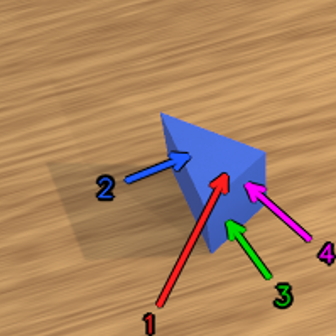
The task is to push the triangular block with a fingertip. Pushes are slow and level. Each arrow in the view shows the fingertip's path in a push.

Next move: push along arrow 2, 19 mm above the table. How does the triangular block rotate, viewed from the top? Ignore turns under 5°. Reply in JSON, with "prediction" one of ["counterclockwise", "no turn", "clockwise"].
{"prediction": "clockwise"}
